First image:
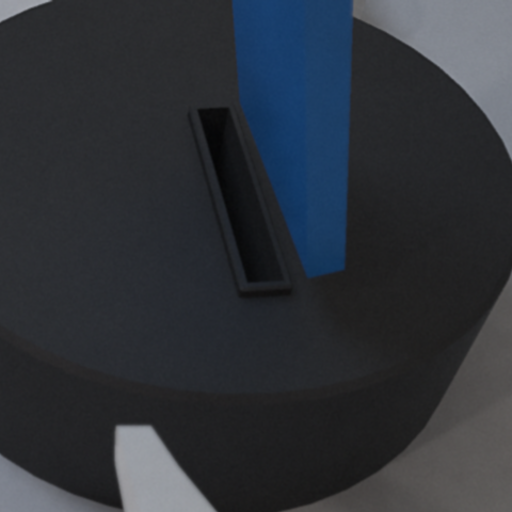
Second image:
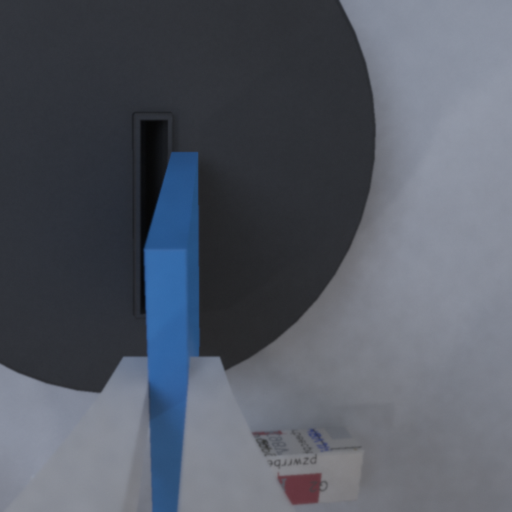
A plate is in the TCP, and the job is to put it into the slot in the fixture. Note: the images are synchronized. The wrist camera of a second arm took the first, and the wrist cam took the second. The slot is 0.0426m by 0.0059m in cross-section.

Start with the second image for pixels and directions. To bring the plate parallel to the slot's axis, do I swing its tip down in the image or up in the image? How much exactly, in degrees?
0.9° up

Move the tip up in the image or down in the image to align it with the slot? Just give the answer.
Up

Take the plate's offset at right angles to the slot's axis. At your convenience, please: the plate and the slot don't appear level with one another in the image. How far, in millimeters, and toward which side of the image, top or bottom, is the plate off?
Toward the bottom, 5.6 mm

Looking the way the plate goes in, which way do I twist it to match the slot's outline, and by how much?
Clockwise, 1.6°
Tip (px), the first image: (288, 180)
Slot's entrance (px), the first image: (237, 188)
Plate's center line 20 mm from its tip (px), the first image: (284, 76)
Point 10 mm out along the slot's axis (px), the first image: (248, 140)
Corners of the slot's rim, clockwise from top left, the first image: (196, 108), (229, 106), (284, 280), (247, 283)
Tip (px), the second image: (186, 251)
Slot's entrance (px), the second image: (153, 220)
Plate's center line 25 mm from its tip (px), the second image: (181, 287)
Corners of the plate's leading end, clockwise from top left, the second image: (171, 151), (197, 151), (199, 343), (175, 343)
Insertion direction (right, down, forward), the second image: [-0.23, -0.37, 0.90]
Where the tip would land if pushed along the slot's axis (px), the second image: (180, 243)
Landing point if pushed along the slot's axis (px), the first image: (280, 208)

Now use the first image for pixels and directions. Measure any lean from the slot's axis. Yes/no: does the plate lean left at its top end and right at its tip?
yes

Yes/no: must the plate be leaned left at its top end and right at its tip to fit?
no

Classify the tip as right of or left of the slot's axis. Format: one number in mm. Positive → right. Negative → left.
7.5
